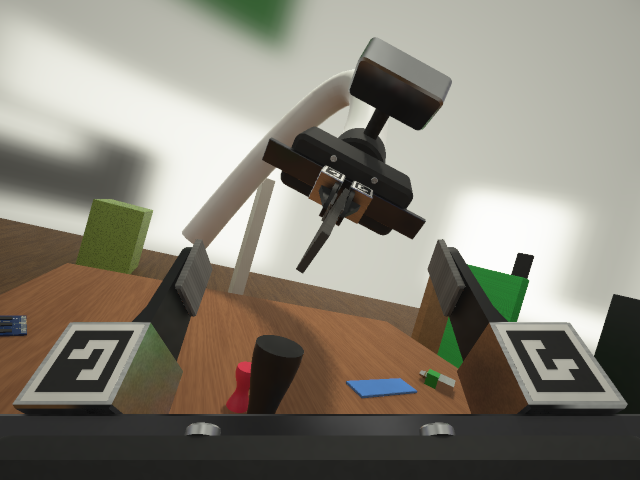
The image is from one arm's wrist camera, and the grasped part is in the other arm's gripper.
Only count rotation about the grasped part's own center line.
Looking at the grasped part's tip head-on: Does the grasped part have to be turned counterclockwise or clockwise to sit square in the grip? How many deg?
6 degrees counterclockwise
